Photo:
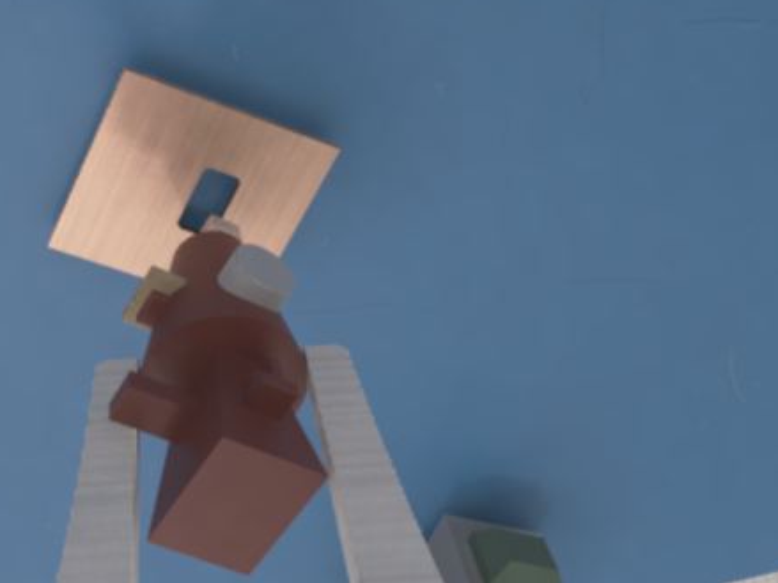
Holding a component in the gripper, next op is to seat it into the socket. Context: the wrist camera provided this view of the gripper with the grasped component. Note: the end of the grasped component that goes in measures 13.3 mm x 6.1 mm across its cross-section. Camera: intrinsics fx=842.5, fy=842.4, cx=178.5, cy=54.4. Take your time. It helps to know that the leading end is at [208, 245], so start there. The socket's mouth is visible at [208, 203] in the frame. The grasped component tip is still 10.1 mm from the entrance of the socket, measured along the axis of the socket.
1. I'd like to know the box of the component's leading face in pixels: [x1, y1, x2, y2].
[179, 213, 238, 275]
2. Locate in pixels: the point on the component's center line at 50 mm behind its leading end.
[232, 471]
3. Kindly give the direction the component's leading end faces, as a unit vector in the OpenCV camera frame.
[-0.03, -0.39, 0.92]
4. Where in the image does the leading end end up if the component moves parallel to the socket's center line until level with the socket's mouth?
[205, 214]
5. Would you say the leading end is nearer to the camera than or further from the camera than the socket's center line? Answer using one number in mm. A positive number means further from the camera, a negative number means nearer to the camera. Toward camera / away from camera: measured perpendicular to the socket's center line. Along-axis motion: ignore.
+2.5
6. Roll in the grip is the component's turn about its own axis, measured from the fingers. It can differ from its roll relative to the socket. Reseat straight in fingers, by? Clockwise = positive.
-31°
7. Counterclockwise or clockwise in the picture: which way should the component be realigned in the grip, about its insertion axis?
counterclockwise
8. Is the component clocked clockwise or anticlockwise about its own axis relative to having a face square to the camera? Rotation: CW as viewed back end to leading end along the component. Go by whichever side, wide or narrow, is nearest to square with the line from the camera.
clockwise
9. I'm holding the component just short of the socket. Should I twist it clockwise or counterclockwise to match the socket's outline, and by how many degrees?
Counterclockwise, 5 degrees.
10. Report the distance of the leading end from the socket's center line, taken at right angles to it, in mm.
2.6 mm
